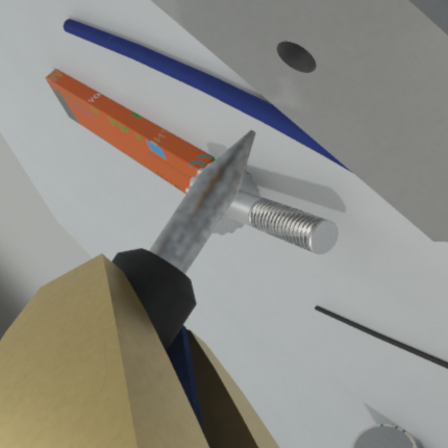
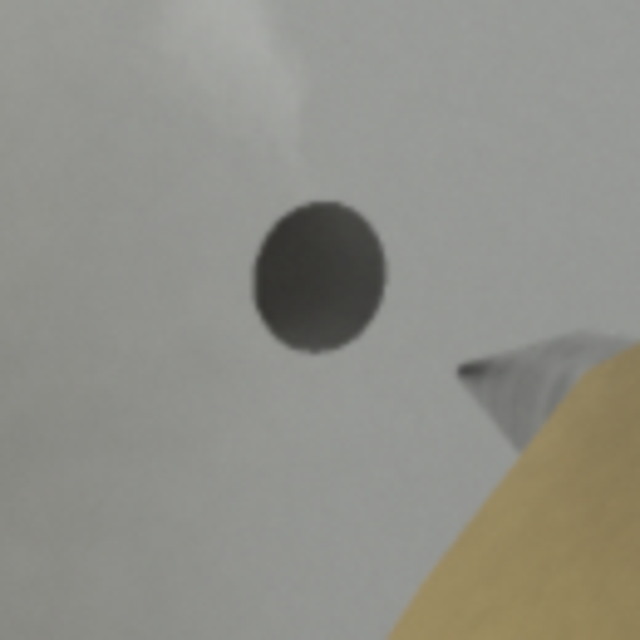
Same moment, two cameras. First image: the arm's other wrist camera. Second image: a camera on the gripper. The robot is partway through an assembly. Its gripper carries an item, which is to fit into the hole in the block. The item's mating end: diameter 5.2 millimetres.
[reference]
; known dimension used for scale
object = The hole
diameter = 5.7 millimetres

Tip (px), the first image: (253, 131)
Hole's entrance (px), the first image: (296, 57)
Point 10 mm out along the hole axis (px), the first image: (249, 118)
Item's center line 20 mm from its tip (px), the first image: (164, 266)
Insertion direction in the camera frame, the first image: [0.61, -0.79, 0.05]
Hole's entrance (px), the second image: (320, 277)
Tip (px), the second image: (466, 373)
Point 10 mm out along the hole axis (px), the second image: (469, 310)
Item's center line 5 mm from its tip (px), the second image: (542, 396)
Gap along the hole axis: 11.7 mm
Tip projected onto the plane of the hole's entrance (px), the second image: (291, 329)
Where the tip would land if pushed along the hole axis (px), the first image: (309, 57)
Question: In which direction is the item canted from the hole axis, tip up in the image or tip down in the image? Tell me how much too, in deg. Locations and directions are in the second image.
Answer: Up, 1 deg
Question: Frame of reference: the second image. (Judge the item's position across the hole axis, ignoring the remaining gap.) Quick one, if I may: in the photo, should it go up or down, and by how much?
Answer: Up, 2.1 mm
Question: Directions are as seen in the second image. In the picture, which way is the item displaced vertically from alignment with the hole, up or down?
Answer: Down
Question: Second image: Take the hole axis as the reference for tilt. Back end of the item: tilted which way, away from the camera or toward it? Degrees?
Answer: Toward the camera, 4°
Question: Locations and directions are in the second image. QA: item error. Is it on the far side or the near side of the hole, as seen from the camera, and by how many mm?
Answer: Near side, 0.7 mm
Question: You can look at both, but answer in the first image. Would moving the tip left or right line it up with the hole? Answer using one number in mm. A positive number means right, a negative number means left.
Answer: -1.4
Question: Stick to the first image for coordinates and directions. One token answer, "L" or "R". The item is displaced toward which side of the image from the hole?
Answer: R
